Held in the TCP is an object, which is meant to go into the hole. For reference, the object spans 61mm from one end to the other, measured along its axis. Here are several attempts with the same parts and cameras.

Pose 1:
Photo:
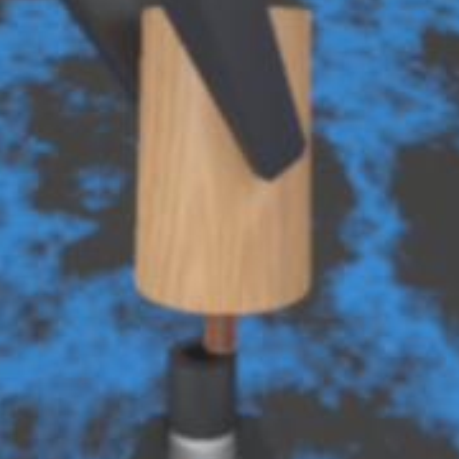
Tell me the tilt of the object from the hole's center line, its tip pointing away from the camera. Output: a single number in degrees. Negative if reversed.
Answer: 0
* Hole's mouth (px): (202, 352)
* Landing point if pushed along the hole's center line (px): (220, 347)
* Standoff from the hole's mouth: 0.2 mm

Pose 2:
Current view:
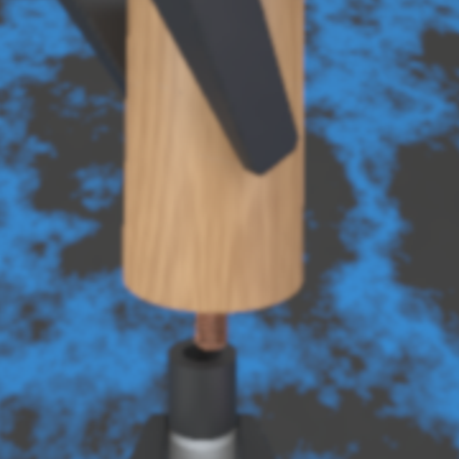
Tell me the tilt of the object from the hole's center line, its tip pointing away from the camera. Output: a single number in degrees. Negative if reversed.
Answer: 2
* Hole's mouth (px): (202, 352)
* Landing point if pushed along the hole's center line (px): (211, 353)
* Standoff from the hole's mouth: 2.3 mm

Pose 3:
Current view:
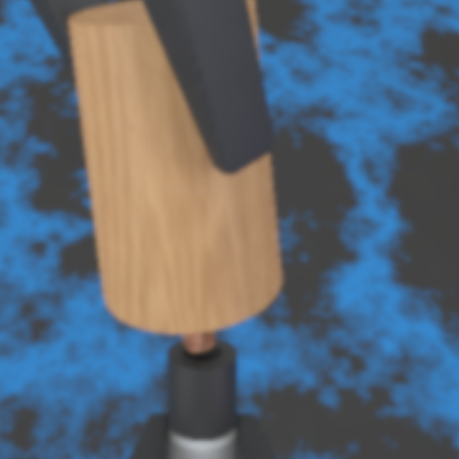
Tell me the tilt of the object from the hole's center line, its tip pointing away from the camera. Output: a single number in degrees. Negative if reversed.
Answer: 10
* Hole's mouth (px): (202, 352)
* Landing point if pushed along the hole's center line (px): (199, 349)
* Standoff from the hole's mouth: 1.3 mm

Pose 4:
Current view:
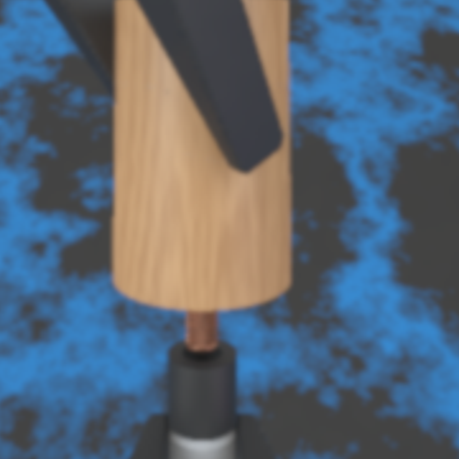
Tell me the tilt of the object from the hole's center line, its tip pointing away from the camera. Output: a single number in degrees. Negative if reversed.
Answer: 0
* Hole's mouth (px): (202, 352)
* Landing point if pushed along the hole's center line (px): (202, 352)
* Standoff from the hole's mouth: 1.8 mm

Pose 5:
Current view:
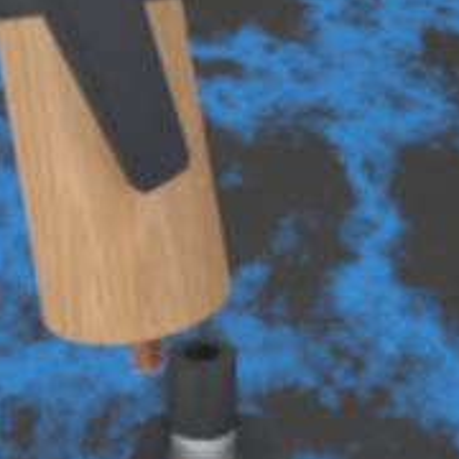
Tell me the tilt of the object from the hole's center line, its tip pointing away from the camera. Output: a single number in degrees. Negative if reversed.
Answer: 3
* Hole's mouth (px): (202, 352)
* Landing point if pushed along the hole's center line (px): (149, 367)
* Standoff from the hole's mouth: 0.5 mm

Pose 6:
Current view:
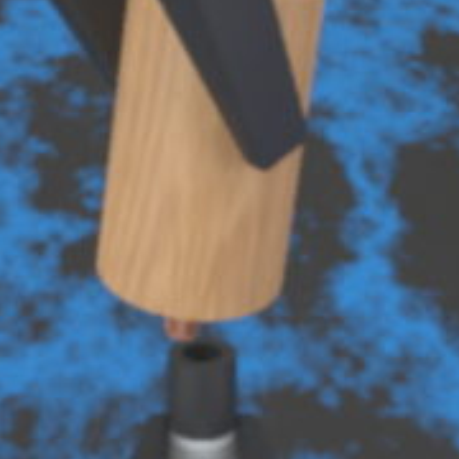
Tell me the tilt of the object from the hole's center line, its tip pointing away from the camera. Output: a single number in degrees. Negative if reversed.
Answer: 10
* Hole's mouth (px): (202, 352)
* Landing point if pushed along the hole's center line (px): (181, 357)
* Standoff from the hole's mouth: 5.2 mm
